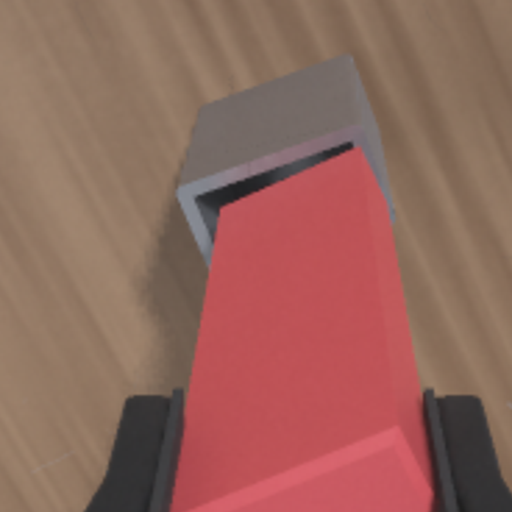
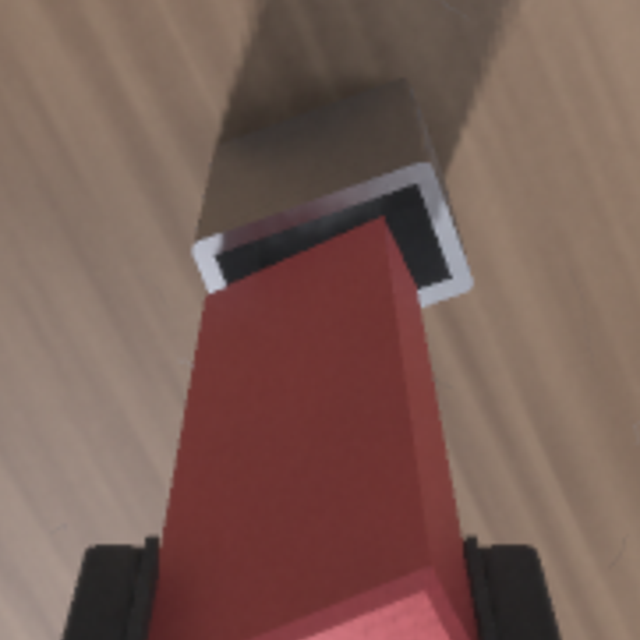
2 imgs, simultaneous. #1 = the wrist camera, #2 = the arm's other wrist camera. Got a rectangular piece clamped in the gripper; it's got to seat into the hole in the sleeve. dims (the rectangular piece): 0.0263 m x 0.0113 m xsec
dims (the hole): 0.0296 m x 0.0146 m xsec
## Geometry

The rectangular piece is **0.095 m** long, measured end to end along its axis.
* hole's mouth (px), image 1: (286, 205)
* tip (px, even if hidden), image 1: (303, 202)
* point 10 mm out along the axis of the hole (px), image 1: (285, 226)
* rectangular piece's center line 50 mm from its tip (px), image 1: (303, 331)
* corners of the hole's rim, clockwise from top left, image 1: (193, 196), (351, 140), (379, 214), (223, 268)
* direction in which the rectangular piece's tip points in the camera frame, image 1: [0.00, -0.35, 0.94]
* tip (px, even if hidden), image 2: (311, 289)
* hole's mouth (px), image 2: (333, 266)
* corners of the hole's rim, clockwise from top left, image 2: (213, 255), (417, 182), (452, 278), (251, 347)
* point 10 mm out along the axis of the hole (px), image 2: (334, 291)
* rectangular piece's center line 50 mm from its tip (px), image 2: (311, 449)
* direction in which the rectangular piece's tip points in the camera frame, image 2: [0.00, -0.35, 0.94]
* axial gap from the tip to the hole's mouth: 0.0037 m
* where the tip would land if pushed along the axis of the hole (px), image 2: (311, 280)
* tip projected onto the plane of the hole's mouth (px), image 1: (303, 195)
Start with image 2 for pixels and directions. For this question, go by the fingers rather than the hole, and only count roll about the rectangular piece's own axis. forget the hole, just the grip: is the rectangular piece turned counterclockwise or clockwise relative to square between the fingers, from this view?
counterclockwise
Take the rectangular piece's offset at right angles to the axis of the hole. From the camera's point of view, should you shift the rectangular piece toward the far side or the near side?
The near side
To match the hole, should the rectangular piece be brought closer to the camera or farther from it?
Closer
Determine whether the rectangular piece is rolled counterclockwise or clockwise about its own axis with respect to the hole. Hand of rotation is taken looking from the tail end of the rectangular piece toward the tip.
counterclockwise
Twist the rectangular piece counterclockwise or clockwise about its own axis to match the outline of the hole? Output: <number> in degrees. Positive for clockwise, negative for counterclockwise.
4.9
